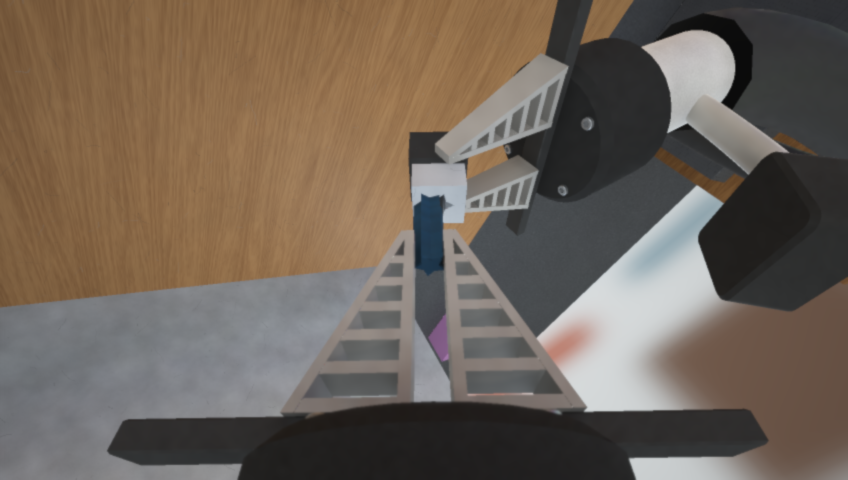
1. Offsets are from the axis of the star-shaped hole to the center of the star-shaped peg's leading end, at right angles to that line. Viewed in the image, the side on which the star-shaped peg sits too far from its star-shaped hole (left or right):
Left
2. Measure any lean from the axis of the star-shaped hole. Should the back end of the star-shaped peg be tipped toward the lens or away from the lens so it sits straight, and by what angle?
Away from the lens, 2.6°
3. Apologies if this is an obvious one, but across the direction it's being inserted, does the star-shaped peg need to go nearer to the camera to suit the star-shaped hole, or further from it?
further
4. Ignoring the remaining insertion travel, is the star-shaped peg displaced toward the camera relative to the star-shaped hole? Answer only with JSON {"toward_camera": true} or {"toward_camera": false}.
{"toward_camera": true}
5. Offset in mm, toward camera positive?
10.4 mm
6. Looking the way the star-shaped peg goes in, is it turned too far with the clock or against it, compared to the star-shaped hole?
With it
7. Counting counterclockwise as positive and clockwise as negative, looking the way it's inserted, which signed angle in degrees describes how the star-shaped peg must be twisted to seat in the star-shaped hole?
25.6°
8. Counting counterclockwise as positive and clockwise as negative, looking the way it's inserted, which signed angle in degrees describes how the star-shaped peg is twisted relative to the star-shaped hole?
-25.6°
